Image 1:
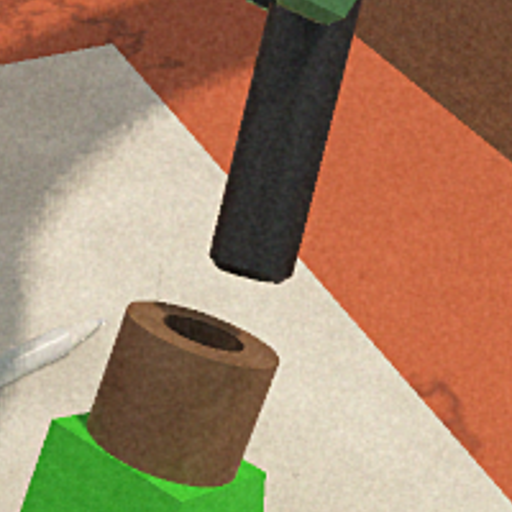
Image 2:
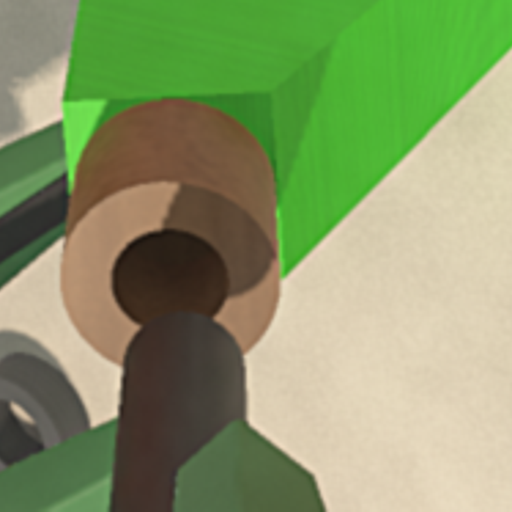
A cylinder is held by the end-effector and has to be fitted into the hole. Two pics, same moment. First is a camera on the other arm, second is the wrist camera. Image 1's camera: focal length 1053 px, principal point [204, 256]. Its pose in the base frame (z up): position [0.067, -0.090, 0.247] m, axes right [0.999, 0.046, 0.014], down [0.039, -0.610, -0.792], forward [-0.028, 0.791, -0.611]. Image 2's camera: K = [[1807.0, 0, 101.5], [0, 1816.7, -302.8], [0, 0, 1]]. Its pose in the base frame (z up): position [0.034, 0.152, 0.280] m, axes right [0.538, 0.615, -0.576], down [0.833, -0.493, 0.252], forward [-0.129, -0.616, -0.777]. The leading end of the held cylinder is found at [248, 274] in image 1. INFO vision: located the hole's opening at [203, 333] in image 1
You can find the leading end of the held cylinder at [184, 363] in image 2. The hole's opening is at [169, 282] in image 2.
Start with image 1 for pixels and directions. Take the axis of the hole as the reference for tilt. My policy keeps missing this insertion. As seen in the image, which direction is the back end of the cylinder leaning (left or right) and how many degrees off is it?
Left, 6 degrees
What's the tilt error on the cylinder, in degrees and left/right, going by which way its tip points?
6° right
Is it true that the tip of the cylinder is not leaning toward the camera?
No
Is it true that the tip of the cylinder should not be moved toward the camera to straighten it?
Yes
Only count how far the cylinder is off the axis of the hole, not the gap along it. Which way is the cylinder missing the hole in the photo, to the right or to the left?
It's missing it to the right.
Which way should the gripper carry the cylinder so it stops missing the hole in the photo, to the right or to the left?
It should carry it to the left.
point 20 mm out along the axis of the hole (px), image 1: [254, 195]
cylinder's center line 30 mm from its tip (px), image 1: [303, 54]
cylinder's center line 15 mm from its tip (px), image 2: [182, 448]
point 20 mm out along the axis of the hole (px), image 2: [164, 410]
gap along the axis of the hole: 9.7 mm
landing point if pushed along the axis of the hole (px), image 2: [185, 304]
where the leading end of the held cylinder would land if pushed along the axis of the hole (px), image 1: [224, 340]
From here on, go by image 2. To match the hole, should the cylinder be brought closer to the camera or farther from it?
Closer
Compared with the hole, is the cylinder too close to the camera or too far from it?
Too far
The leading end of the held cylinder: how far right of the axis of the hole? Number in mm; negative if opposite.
+1.7
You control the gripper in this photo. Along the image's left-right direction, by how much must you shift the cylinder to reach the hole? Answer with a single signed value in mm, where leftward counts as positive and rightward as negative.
+1.7 mm
